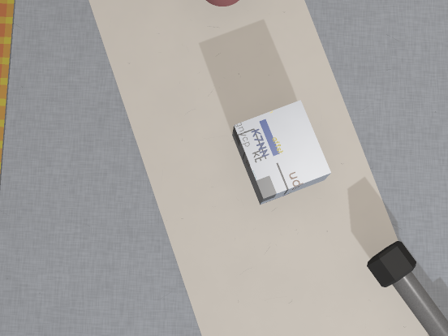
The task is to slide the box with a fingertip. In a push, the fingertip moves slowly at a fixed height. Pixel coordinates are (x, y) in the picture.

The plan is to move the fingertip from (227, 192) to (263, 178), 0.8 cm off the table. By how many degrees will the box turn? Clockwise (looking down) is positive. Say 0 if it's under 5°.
-10
